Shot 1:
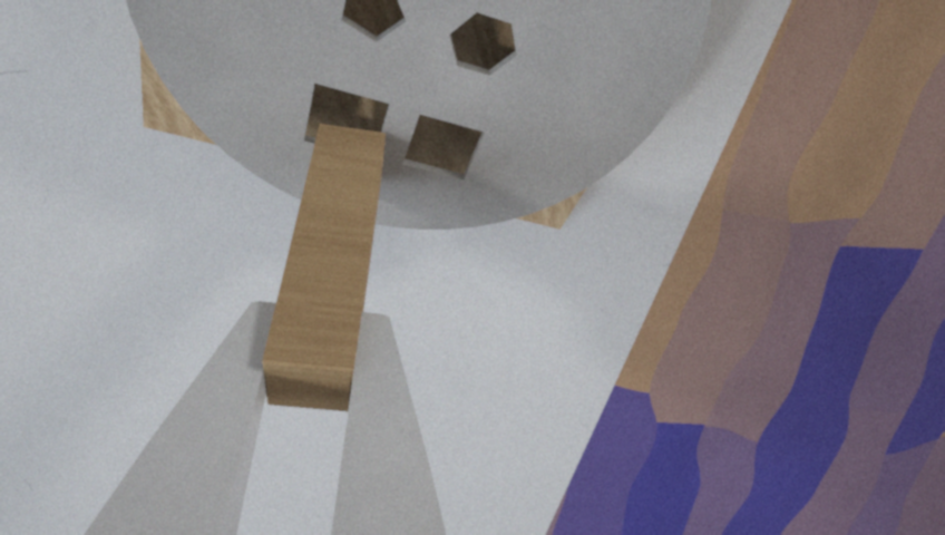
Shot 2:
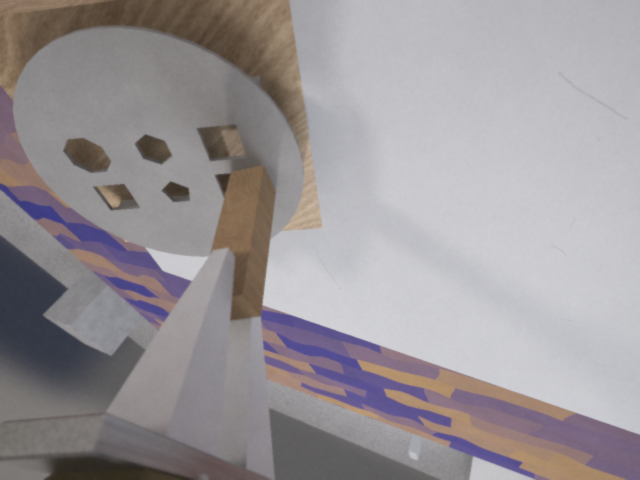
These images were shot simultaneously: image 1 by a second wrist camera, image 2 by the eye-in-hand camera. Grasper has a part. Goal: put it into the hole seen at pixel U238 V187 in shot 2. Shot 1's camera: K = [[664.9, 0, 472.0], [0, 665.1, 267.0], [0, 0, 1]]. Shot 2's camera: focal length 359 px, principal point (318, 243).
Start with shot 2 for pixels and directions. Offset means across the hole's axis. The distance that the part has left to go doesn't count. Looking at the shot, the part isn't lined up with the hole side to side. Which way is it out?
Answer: Right
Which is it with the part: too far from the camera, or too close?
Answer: Too close to the camera, 6.3 mm.
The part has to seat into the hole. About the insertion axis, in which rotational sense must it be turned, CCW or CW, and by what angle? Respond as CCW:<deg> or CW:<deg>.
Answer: CW:9
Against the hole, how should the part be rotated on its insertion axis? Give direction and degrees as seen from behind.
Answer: Clockwise 9°
